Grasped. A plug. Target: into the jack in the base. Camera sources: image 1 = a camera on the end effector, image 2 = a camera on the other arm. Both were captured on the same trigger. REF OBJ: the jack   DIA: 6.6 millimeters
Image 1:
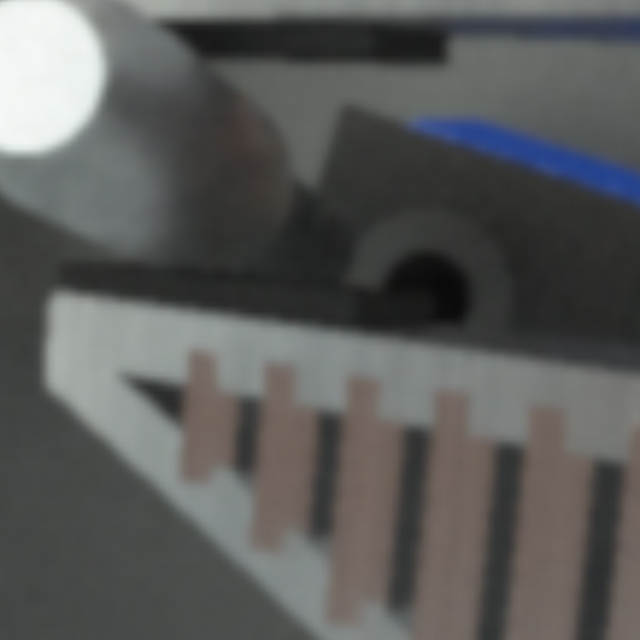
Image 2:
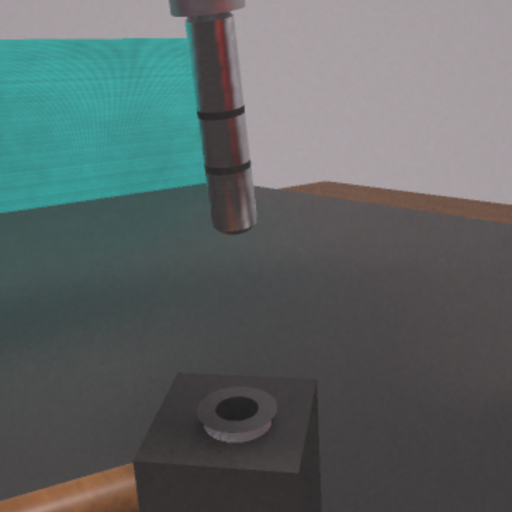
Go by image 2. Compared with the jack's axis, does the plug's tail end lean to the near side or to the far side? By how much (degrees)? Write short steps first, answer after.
Tip at [235, 228]
30 mm back along its center line: [208, 10]
If it were straight, that would be at [220, 8]
The difference has a component of 0.3 px to the near side
At about 0.72 px/mm, that's 0.3 / 0.72 = 0.4 mm
Its tail end leans asin(0.4 / 30) = 1° that way, so its tip points to the far side
Answer: 1 deg to the near side
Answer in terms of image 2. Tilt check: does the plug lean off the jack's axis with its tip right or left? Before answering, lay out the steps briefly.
Tip at [235, 228]
30 mm back along its center line: [208, 10]
If it were straight, that would be at [220, 8]
The difference has a component of 11.9 px left
At about 7.84 px/mm, that's 11.9 / 7.84 = 1.5 mm
Its tail end leans asin(1.5 / 30) = 3° that way, so its tip points right
Answer: Right
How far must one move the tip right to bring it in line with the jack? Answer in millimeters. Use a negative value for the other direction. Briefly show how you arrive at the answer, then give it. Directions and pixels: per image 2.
Tip at [235, 228], jack at [237, 408]
Gap along the axis ≈ 29.3 mm
Pushed straight in, it lands at [248, 408]
Its miss has a component of 11.4 px right
Scale that way ≈ 6.54 px/mm
Offset = 11.4 / 6.54 = 1.7 mm
Answer: -1.7
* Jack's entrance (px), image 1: [425, 298]
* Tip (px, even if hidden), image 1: [306, 251]
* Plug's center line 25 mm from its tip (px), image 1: [220, 196]
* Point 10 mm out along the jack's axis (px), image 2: [232, 350]
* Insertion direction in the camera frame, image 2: [0.07, 0.94, 0.34]
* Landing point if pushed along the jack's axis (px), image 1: [401, 295]
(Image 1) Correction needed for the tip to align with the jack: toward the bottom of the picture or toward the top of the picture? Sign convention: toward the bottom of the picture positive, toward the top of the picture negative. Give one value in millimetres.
0.3
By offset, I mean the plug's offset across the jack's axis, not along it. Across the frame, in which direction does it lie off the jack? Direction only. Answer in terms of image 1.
left
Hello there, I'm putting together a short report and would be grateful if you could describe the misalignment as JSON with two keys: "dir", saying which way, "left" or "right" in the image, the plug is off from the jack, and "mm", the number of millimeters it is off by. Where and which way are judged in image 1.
{"dir": "left", "mm": 1.7}
